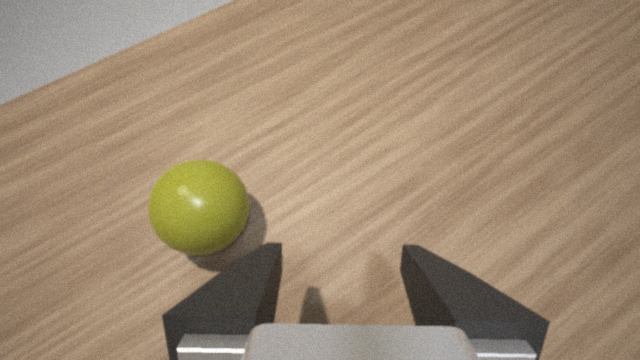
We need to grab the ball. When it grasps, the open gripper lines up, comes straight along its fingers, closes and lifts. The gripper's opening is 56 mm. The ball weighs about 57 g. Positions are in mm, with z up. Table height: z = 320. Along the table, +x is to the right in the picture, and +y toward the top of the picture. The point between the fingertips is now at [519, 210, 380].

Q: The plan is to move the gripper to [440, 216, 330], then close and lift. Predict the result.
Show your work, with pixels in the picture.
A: Open fingertips: [164, 258] and [254, 260]
Their height above the table: 10 mm
Way in: clear.
The fingers overlap it by 5 mm from their tips.
They only catch its edge, so the first finger pushes it aside.
Answer: A finger catches its edge, and pushes it aside.

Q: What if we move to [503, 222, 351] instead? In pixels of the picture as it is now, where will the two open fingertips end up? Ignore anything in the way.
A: [261, 242] and [360, 244]

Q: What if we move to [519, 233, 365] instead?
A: [287, 216] and [390, 218]
